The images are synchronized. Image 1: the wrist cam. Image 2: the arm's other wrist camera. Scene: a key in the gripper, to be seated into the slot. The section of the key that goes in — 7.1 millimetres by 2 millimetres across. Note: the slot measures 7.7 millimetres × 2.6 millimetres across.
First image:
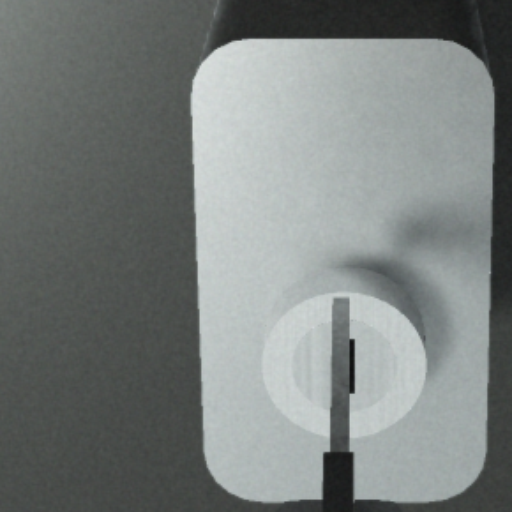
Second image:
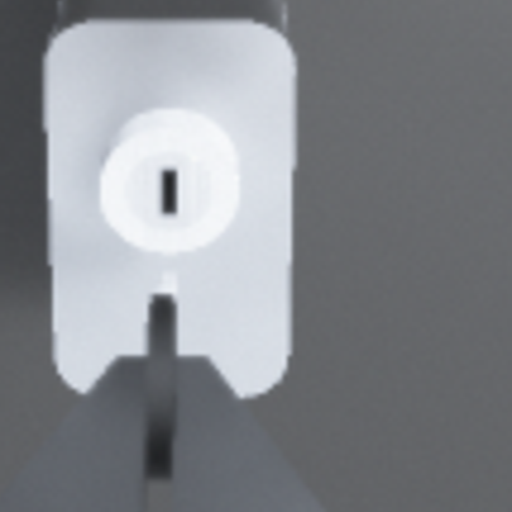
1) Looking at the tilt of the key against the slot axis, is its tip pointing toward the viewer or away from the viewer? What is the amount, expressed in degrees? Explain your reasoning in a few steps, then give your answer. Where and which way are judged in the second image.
If it were straight, the key would be seen about 31° from end-on
It's seen about 17° from end-on
Its tail end leans 31 - 17 = 14° toward the viewer, so its tip points away from the viewer
=> 14° away
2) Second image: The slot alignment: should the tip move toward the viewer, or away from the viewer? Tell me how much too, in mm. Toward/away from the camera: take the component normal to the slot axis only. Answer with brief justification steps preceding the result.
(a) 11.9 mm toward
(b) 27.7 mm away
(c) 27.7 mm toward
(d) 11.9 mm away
The second image: tip at [170, 284], slot at [169, 191]
The first image: tip at [341, 304], slot at [344, 366]
Let g be the gap along the axis, d the offset away from the second image's camera, and s the offset to the right in the second image
s ≈ 0.5 mm
In the second image it looks 13.5 mm out along the axis: 0.46 g + 0.89 d = 13.5
In the first image it looks -7.2 mm out along the axis: 0.49 g - 0.87 d = -7.2
Solving: g = 6.4 mm, d = 11.9 mm
=> a
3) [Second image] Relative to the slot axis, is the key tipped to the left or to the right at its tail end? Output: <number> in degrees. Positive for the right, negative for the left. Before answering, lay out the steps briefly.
Tip at [170, 284]
30 mm back along its center line: [163, 358]
If it were straight, that would be at [166, 411]
The difference has a component of 4.2 px to the left
At about 8.05 px/mm, that's 4.2 / 8.05 = 0.5 mm
Its tail end leans asin(0.5 / 30) = 1° that way, so its tip points to the right
=> -1
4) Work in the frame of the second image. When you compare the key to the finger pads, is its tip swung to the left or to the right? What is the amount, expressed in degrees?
1° right
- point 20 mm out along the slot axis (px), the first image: [341, 455]
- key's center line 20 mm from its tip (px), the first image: [340, 427]
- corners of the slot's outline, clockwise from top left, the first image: [333, 338], [354, 338], [354, 393], [333, 393]
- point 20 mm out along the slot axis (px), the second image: [167, 261]
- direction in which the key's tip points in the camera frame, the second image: [0.01, -0.08, 1.00]
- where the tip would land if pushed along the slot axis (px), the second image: [170, 262]
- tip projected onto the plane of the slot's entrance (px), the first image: [342, 280]
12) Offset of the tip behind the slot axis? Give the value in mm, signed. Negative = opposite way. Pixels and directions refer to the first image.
-11.9
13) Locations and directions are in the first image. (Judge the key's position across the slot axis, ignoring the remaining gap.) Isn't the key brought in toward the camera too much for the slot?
Yes
